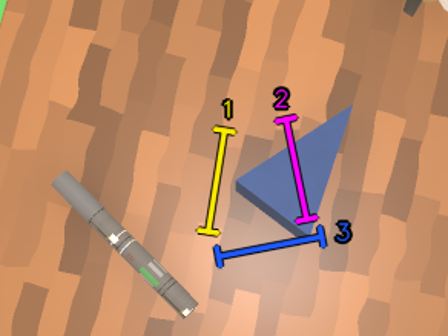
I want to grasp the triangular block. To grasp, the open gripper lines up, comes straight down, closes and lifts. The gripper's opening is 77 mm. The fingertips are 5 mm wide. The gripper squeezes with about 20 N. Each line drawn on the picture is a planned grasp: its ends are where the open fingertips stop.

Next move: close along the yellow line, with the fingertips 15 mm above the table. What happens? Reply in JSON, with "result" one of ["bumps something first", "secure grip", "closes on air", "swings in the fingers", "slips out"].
{"result": "closes on air"}
